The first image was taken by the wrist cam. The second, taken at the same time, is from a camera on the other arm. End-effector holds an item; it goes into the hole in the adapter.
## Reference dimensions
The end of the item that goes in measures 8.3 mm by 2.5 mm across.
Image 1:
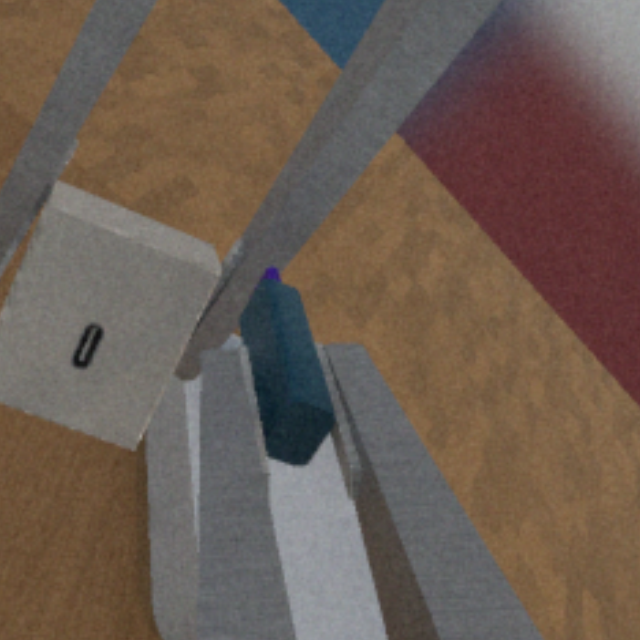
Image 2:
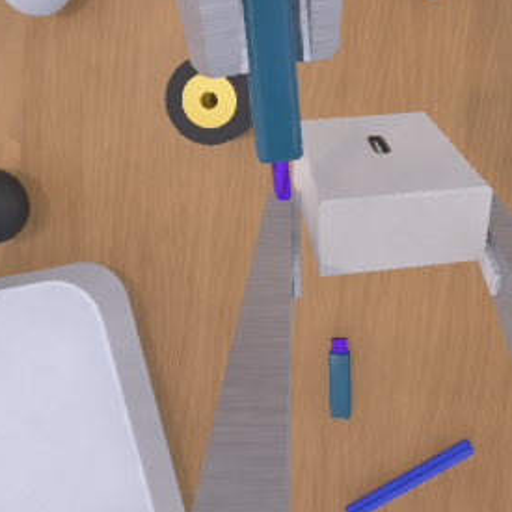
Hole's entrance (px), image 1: (87, 346)
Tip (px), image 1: (263, 286)
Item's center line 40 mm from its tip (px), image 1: (297, 431)
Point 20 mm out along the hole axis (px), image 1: (83, 398)
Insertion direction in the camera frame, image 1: [-0.07, -0.36, 0.93]
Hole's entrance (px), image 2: (378, 144)
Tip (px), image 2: (282, 192)
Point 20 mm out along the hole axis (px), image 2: (382, 52)
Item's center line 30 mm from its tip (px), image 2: (265, 13)
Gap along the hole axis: 4 mm
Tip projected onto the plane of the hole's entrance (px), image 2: (283, 210)
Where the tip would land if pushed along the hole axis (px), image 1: (260, 279)
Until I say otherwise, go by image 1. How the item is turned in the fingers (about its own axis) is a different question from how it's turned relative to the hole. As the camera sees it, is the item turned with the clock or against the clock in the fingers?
with
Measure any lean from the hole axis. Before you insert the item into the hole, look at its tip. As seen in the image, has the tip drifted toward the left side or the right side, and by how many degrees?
The right side, 2.9 degrees
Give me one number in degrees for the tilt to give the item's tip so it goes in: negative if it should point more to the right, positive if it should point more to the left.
+2.9°
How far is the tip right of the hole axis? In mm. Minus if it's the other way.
32
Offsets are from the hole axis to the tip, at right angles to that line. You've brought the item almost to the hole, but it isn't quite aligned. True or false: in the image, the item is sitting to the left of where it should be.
False
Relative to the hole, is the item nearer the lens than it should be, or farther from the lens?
Nearer
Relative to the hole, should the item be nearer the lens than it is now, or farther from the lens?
Farther
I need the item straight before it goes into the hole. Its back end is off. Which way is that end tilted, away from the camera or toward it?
Away from the camera.
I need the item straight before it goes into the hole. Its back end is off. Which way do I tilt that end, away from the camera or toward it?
Toward the camera.
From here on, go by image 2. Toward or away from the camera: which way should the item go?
Away from the camera
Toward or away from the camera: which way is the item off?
Toward the camera
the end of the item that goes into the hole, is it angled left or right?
right
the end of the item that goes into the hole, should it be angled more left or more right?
left
